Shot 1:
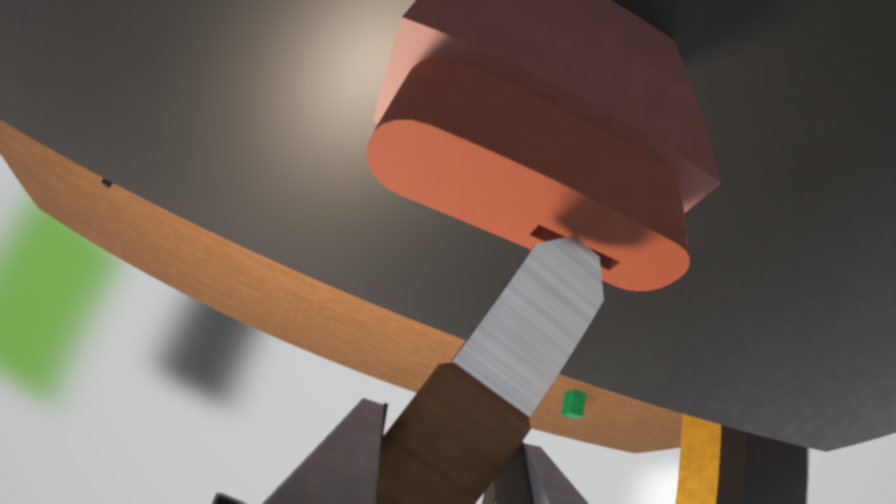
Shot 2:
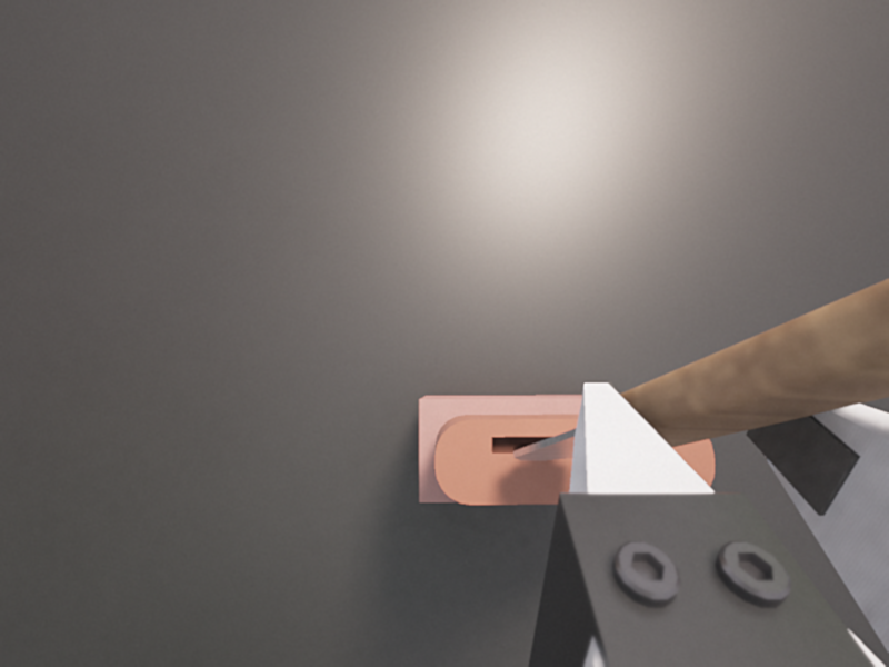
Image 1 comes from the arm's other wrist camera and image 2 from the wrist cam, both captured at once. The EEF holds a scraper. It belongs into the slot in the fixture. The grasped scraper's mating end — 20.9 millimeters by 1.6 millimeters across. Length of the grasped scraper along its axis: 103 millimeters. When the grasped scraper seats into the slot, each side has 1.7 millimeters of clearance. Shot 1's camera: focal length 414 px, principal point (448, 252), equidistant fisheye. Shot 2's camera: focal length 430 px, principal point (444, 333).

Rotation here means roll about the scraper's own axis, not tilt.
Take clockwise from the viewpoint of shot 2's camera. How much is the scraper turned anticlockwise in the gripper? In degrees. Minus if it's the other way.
3
